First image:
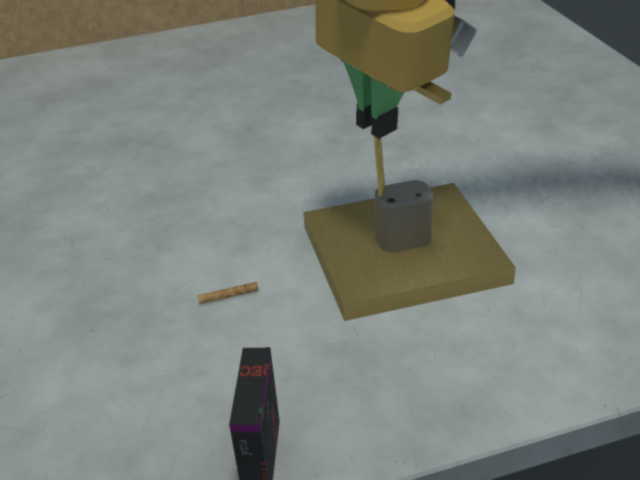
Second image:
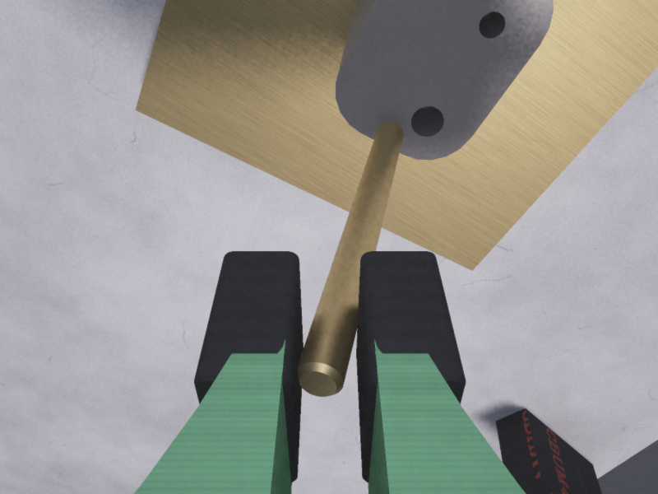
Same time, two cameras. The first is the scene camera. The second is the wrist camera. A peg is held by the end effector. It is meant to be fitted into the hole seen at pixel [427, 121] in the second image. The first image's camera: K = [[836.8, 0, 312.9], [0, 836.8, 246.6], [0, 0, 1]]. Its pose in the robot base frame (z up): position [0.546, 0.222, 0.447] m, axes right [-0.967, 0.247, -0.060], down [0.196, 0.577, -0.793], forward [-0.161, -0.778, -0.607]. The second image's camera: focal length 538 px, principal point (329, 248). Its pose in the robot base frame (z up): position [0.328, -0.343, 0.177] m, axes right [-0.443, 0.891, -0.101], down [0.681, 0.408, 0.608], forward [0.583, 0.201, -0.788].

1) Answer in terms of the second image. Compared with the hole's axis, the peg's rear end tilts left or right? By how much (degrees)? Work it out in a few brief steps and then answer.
Tip at (390, 132)
50 mm back along its center line: (350, 270)
If it were straight, that would be at (386, 278)
The difference has a component of 35.0 px left
At about 6.64 px/mm, that's 35.0 / 6.64 = 5.3 mm
Its rear end leans asin(5.3 / 50) = 6° that way, so its tip points right
Final answer: left, 6°
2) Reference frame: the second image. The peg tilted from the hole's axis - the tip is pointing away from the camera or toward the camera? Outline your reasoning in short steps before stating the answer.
Tip at (390, 132)
50 mm back along its center line: (350, 270)
If it were straight, that would be at (386, 278)
The difference has a component of 8.1 px toward the camera
At about 5.11 px/mm, that's 8.1 / 5.11 = 1.6 mm
Its rear end leans asin(1.6 / 50) = 2° that way, so its tip points away from the camera
Final answer: away
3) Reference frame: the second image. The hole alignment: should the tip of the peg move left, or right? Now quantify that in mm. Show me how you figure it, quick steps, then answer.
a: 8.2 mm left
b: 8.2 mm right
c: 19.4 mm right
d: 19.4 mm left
Tip at (390, 132), hole at (427, 121)
Gap along the axis ≈ 2.0 mm
Pushed straight in, it lands at (390, 128)
Its miss has a component of 37.1 px left
Scale that way ≈ 4.51 px/mm
Offset = 37.1 / 4.51 = 8.2 mm
Final answer: b
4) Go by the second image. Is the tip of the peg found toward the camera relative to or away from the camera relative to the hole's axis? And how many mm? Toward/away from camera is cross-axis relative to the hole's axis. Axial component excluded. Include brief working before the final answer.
The second image: tip at (390, 132), hole at (427, 121)
The first image: tip at (382, 195), hole at (391, 200)
Let g be the gap along the axis, d the offset away from the second image's camera, and s the offset to the right in the second image
s ≈ -8.2 mm
In the second image it looks 1.2 mm out along the axis: 0.42 g + 0.91 d + 0.07 s = 1.2
In the first image it looks 4.1 mm out along the axis: 0.83 g - 0.44 d - 0.35 s = 4.1
Solving: g = 2.0 mm, d = 1.0 mm
Final answer: away, 1.0 mm
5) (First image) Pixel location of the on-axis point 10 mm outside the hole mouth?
(391, 190)
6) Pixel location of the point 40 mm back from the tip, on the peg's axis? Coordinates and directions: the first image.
(378, 150)
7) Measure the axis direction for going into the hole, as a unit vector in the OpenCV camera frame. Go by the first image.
[0.06, 0.79, 0.61]
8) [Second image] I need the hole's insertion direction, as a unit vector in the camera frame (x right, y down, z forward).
[0.10, -0.61, 0.79]
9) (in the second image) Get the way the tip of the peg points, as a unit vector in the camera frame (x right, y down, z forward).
[0.21, -0.58, 0.79]
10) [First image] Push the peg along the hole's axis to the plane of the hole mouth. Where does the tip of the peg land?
(382, 197)
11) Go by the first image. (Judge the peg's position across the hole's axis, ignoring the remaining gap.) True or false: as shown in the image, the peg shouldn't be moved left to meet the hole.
True
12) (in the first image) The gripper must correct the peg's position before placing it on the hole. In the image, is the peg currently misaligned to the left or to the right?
To the left
